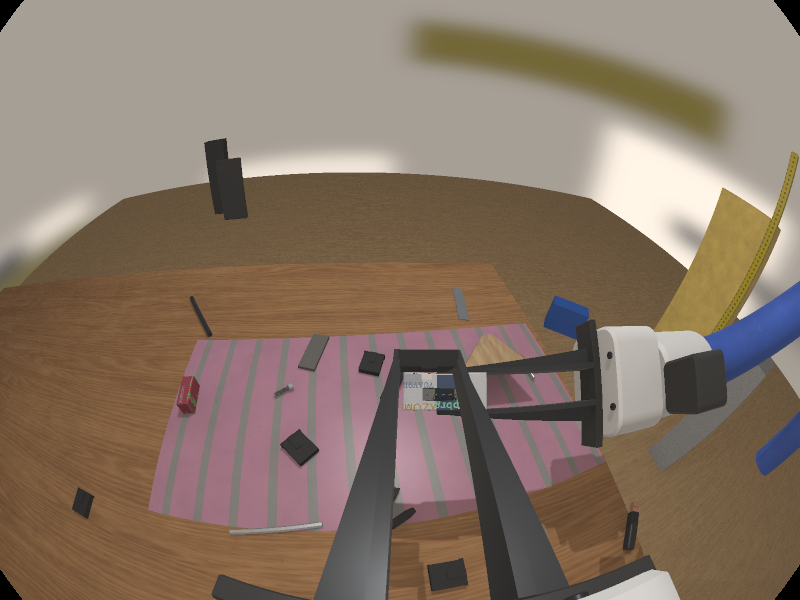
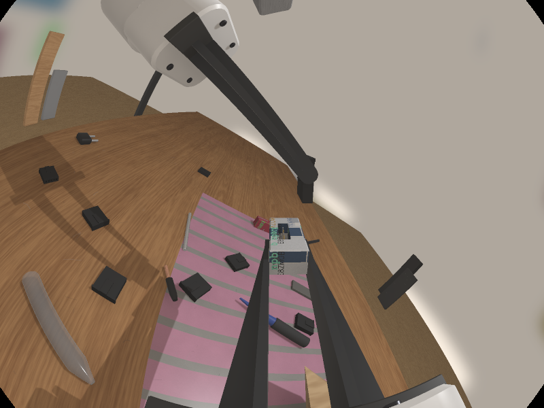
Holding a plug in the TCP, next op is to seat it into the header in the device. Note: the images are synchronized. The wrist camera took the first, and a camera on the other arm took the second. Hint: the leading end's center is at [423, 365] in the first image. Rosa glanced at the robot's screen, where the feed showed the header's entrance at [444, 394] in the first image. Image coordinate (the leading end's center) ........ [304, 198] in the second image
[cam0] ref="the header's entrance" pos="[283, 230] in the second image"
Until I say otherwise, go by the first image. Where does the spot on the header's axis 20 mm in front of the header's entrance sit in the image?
[449, 393]

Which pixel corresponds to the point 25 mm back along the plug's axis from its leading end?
[428, 359]

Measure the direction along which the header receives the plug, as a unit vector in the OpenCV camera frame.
[0.02, 0.32, 0.95]

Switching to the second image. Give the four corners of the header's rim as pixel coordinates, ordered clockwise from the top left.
[277, 223], [287, 223], [290, 239], [278, 239]

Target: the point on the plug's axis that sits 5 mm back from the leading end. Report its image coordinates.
[304, 191]

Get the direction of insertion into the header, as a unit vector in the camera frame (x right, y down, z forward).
[0.00, 0.95, 0.30]

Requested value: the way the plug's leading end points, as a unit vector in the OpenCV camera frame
[0.00, 0.95, 0.31]

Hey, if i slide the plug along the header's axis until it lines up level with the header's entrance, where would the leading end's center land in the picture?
[302, 222]

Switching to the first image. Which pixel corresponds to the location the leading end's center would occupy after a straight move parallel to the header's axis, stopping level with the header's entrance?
[421, 369]

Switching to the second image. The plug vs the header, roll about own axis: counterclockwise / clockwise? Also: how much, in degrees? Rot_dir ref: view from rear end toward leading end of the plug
Counterclockwise, 1°

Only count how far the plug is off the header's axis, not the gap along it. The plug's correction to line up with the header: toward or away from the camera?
Toward

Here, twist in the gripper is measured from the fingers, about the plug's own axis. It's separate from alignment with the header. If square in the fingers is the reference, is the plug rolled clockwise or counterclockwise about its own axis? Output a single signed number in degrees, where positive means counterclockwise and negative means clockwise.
+1

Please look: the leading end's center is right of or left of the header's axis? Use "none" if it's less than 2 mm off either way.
Right

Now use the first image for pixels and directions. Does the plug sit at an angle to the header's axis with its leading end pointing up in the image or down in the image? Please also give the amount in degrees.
0°
